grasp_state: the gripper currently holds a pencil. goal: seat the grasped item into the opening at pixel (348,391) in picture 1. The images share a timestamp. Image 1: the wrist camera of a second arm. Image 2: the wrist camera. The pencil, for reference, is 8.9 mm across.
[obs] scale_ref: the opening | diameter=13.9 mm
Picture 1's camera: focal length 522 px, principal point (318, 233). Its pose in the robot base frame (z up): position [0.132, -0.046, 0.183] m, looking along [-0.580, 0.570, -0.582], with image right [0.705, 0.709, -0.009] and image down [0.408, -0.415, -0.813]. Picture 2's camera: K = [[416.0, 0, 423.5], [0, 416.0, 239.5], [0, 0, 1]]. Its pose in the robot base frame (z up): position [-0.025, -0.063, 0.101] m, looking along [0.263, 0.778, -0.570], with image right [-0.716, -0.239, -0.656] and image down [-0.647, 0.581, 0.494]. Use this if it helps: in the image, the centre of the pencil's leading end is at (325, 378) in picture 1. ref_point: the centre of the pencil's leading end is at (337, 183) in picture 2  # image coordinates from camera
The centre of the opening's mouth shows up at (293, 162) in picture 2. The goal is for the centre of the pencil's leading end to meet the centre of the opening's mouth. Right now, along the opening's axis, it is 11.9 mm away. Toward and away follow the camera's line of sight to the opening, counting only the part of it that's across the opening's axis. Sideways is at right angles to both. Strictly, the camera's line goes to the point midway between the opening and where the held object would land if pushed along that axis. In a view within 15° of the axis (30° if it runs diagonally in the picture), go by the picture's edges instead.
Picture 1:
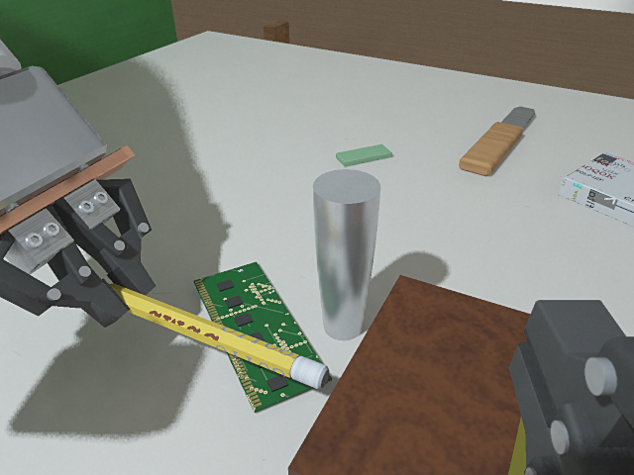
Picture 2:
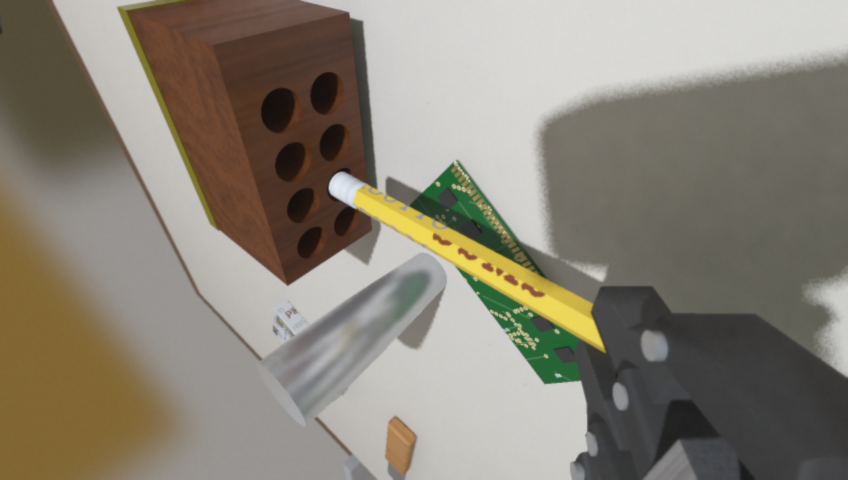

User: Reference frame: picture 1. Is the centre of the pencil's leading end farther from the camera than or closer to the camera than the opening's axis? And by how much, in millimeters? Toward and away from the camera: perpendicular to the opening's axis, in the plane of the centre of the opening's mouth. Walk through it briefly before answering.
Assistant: Picture 1: leading end at (325, 378), opening at (348, 391)
Picture 2: leading end at (337, 183), opening at (293, 162)
Let g be the gap along the axis, d the offset away from picture 1's camera, and s the offset downward in picture 1
s ≈ -1.1 mm
In picture 1 it looks 9.2 mm out along the axis: 0.97 g - 0.23 d = 9.2
In picture 2 it looks 15.6 mm out along the axis: 0.65 g + 0.74 d - 0.17 s = 15.6
Solving: g = 11.9 mm, d = 10.3 mm
Answer: farther, 10.3 mm

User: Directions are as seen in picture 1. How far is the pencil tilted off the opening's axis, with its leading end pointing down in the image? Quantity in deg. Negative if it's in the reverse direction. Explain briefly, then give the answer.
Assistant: Leading end at (325, 378)
50 mm back along its center line: (212, 333)
If it were straight, that would be at (212, 333)
The difference has a component of 0.3 px down in the image
At about 2.59 px/mm, that's 0.3 / 2.59 = 0.1 mm
Its rear end leans asin(0.1 / 50) = 0° that way
Answer: 0

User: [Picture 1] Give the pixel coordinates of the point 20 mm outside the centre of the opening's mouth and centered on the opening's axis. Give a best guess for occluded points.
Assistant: (295, 370)

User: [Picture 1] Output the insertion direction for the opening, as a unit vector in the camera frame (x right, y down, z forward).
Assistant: [0.89, 0.26, -0.37]

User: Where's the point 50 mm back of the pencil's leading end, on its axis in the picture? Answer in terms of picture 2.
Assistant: (454, 247)

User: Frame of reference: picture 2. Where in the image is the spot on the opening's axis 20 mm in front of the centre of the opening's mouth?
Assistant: (332, 184)

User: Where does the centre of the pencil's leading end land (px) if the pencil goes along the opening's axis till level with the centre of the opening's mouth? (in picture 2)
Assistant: (315, 171)

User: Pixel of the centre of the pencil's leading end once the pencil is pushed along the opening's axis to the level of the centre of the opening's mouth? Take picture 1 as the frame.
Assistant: (355, 390)

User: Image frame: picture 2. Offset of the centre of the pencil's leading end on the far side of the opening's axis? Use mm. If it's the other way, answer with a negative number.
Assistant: 10.3

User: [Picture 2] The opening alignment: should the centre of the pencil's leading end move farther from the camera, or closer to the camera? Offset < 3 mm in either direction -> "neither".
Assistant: closer
